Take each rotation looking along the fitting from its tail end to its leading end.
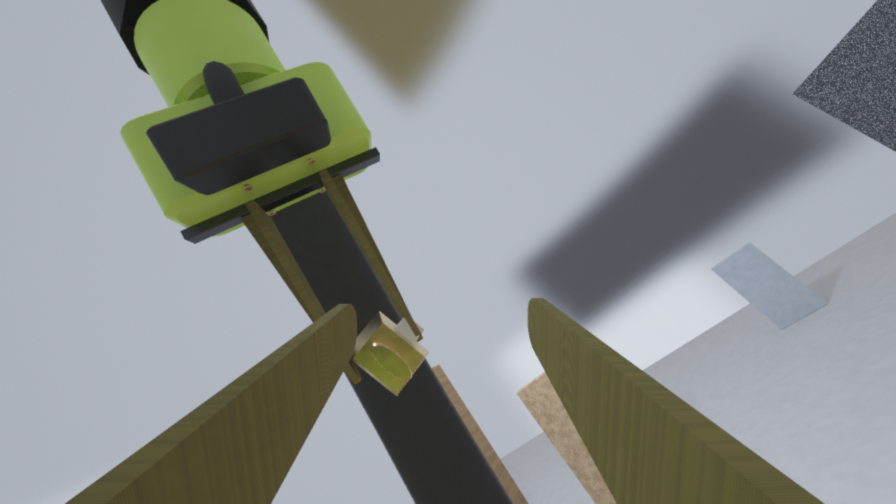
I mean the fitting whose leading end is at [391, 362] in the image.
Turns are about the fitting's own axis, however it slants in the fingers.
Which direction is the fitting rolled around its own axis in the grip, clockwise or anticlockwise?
clockwise
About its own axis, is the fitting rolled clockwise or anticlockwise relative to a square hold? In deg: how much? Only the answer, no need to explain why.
19.5° clockwise
